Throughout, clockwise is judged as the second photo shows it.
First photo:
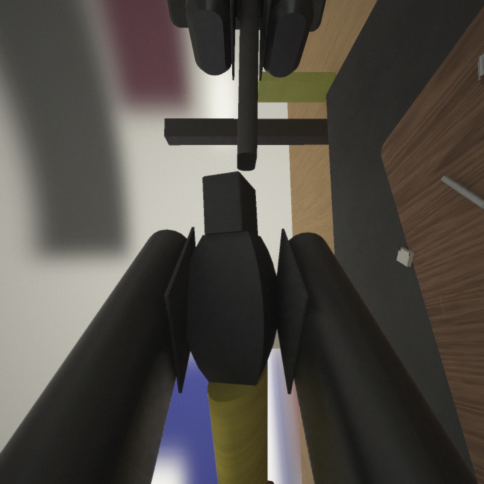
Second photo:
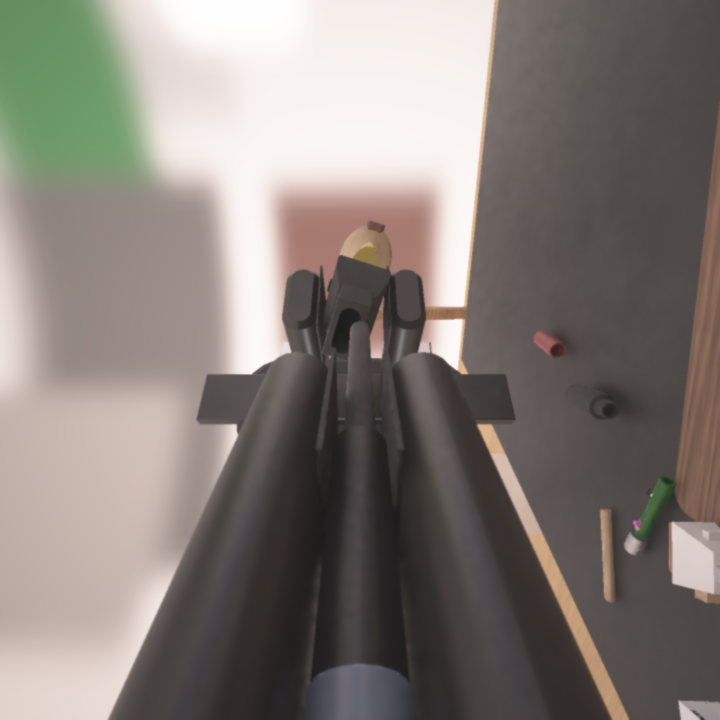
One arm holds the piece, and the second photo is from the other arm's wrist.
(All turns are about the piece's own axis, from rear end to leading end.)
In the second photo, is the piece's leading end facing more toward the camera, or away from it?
Toward
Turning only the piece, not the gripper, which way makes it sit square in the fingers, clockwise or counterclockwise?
Counterclockwise
